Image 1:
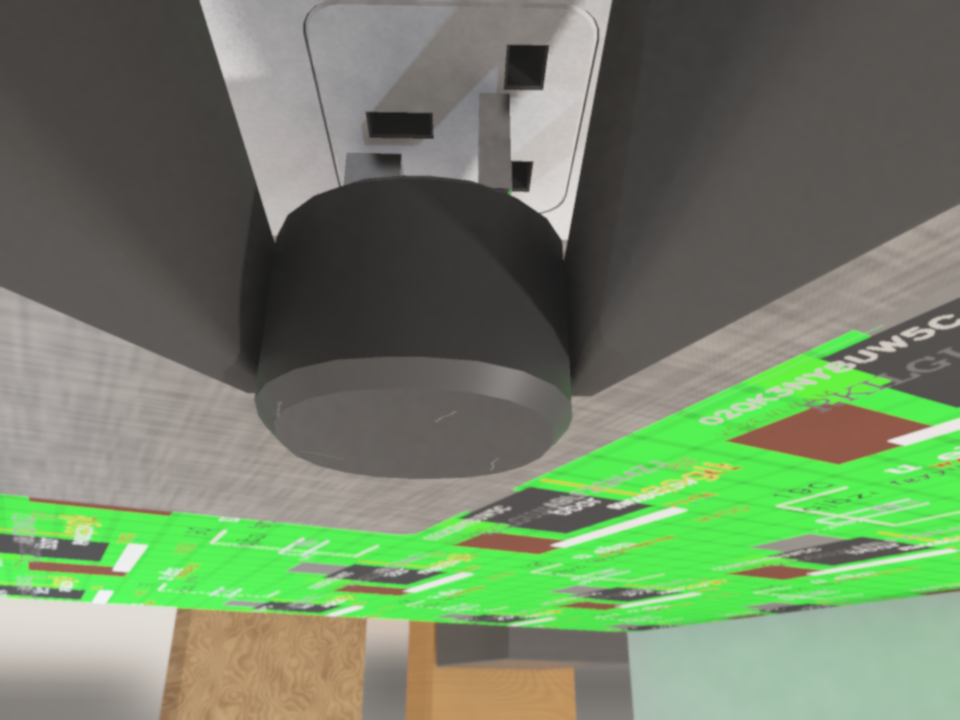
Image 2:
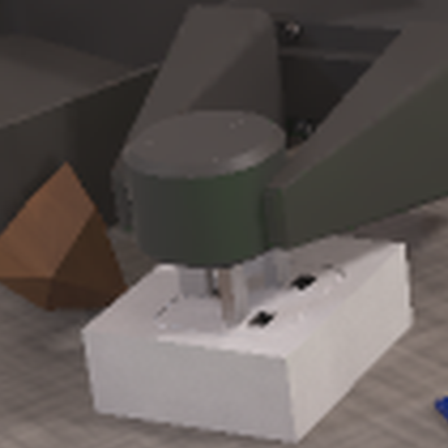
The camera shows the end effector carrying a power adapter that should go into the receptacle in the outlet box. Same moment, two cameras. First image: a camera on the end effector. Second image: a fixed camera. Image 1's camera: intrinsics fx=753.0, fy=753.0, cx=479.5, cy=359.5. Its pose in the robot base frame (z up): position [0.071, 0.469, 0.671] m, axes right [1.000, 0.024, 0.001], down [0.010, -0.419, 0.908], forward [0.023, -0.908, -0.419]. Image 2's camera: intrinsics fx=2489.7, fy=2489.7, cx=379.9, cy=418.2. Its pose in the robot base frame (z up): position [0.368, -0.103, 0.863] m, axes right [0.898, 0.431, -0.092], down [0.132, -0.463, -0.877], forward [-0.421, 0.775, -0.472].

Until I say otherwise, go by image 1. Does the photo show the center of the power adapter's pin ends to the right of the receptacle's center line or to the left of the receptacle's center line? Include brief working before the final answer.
Tip at [426, 160], receptacle at [453, 126]
Gap along the axis ≈ 1.6 mm
Pushed straight in, it lands at [426, 151]
Its miss has a component of 25.7 px left
Scale that way ≈ 6.87 px/mm
Offset = 25.7 / 6.87 = 3.7 mm
Answer: left

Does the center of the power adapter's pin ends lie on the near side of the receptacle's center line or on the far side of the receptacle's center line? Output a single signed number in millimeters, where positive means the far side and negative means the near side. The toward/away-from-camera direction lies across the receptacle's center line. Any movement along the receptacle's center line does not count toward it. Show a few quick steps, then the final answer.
Image 1: tip at [426, 160], receptacle at [453, 126]
Image 2: tip at [224, 298], receptacle at [249, 296]
Let g be the gap along the axis, d the offset away from image 1's camera, and s the offset to the right in image 1
s ≈ -3.7 mm
In image 1 it looks 4.9 mm out along the axis: 0.74 g + 0.67 d + 0.01 s = 4.9
In image 2 it looks 0.4 mm out along the axis: 0.91 g - 0.35 d - 0.24 s = 0.4
Solving: g = 1.6 mm, d = 5.6 mm
Answer: 5.6
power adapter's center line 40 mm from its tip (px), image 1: [417, 413]
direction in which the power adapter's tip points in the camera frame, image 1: [0.00, -0.91, 0.42]
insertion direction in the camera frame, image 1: [0.00, -0.91, 0.42]
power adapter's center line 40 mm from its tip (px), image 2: [204, 150]
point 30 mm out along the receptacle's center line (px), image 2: [235, 187]
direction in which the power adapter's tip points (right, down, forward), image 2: [0.09, 0.88, 0.47]
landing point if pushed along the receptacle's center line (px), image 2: [225, 303]
